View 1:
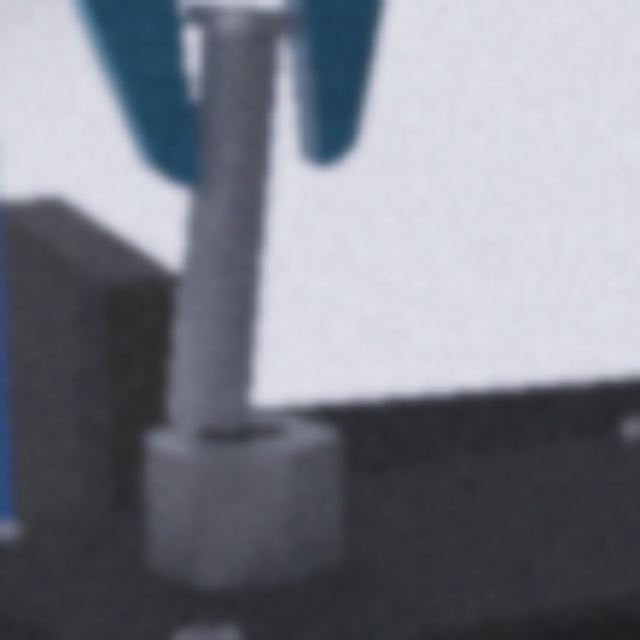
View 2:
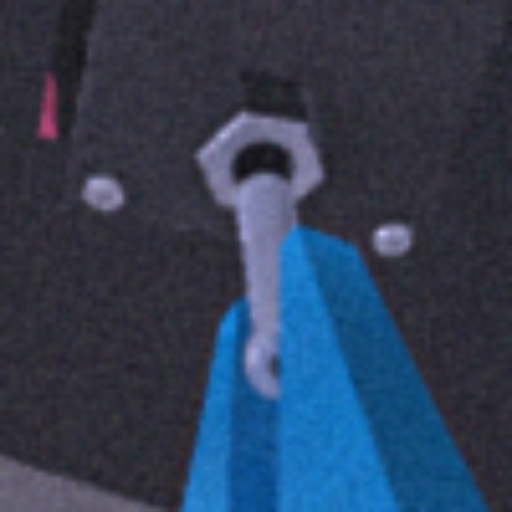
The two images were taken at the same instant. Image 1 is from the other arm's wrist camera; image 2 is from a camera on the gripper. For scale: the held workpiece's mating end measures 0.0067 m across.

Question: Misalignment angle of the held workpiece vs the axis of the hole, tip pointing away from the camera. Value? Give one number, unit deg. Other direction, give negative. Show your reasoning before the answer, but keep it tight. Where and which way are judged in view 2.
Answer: If it were straight, the held workpiece would be seen about 37° from end-on
It's seen about 31° from end-on
Its back end leans 37 - 31 = 6° nearer to the camera, so its tip points further from the camera
Answer: 6
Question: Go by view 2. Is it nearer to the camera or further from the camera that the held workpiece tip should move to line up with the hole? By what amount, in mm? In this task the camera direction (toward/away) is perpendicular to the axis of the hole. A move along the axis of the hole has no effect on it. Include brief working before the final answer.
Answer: View 2: tip at [264, 198], hole at [263, 167]
View 1: tip at [210, 419], hole at [242, 432]
Let g be the gap along the axis, d the offset away from view 2's camera, and s the offset to the right in view 2
s ≈ -0.1 mm
In view 2 it looks 3.7 mm out along the axis: 0.58 g + 0.82 d = 3.7
In view 1 it looks 1.1 mm out along the axis: 0.98 g - 0.15 d - 0.15 s = 1.1
Solving: g = 1.6 mm, d = 3.4 mm
Answer: nearer, 3.4 mm
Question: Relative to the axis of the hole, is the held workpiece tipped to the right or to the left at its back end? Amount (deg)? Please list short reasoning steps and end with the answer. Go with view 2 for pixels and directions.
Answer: Tip at [264, 198]
10 mm back along its center line: [272, 242]
If it were straight, that would be at [267, 250]
The difference has a component of 4.8 px to the right
At about 8.96 px/mm, that's 4.8 / 8.96 = 0.5 mm
Its back end leans asin(0.5 / 10) = 3° that way, so its tip points to the left
Answer: right, 3°
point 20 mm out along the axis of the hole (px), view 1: [234, 183]
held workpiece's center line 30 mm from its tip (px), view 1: [241, 41]
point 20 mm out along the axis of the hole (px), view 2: [270, 274]
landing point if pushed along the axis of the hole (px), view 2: [264, 190]
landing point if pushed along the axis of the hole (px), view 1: [210, 439]
